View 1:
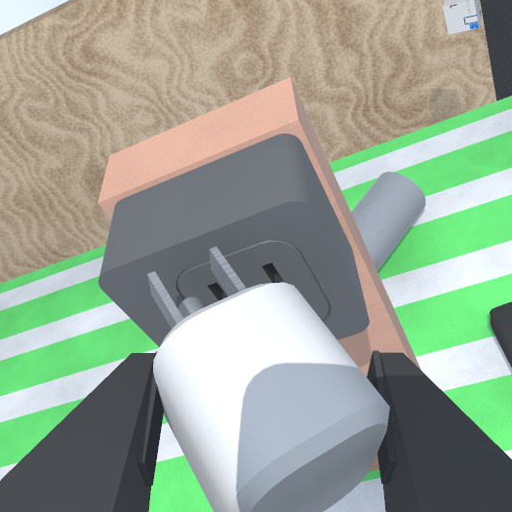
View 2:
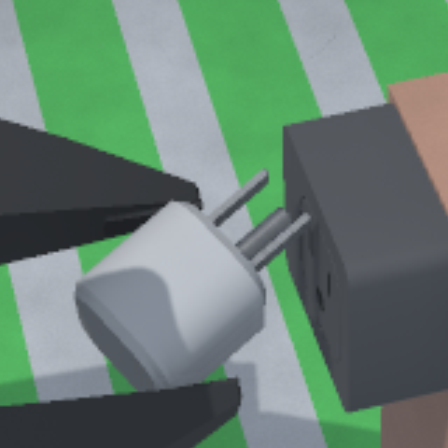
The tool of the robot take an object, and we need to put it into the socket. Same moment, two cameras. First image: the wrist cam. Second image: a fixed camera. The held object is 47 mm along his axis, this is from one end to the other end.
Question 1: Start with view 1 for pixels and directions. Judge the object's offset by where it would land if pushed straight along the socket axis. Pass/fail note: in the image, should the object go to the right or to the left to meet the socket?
To the right

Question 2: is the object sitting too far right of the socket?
no

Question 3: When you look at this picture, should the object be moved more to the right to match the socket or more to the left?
right

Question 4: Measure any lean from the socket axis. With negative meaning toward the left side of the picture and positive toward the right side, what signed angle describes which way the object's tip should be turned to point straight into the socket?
+27.8°

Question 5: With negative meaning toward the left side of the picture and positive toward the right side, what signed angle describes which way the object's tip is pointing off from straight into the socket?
-27.8°

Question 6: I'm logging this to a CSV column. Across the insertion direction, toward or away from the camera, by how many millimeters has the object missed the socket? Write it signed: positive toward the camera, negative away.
8.7

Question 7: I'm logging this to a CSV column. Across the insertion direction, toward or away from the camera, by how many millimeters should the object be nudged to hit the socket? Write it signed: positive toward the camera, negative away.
-8.7

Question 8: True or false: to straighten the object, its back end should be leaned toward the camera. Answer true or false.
true

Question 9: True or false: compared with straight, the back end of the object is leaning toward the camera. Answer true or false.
false

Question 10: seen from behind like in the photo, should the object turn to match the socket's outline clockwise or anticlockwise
anticlockwise

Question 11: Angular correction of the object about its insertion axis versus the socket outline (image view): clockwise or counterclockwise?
counterclockwise

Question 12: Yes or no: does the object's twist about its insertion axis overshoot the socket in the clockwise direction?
Yes
